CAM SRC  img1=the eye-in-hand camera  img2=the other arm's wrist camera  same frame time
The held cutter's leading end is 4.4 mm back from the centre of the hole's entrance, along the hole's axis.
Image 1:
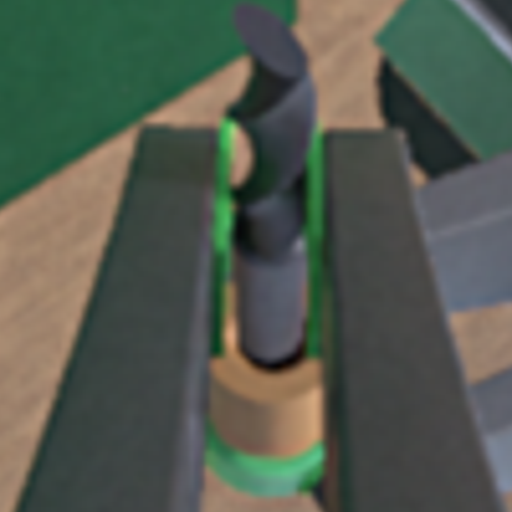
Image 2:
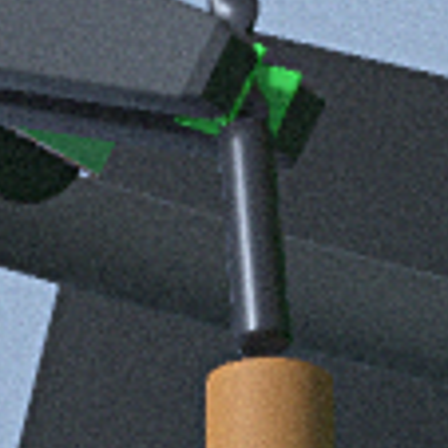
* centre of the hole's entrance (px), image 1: (272, 334)
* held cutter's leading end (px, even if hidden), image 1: (268, 327)
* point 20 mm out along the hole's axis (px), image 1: (275, 241)
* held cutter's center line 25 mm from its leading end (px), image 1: (269, 235)
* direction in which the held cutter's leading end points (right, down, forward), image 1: [-0.02, 0.46, 0.89]
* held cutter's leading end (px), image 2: (264, 347)
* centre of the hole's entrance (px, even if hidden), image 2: (270, 383)
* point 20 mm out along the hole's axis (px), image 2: (270, 207)
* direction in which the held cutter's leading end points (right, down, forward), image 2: [0.08, 0.90, -0.42]
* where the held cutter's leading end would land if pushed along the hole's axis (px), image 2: (263, 387)
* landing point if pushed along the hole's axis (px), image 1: (267, 346)
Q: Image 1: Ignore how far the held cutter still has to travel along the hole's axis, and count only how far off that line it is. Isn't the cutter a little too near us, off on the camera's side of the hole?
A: Yes
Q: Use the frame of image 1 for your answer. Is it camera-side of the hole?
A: Yes.
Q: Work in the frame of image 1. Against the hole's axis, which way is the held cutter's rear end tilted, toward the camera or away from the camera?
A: toward
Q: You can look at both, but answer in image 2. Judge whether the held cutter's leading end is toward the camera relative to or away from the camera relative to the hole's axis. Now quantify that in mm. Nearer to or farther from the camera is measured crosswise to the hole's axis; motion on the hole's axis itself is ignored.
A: 1 mm away
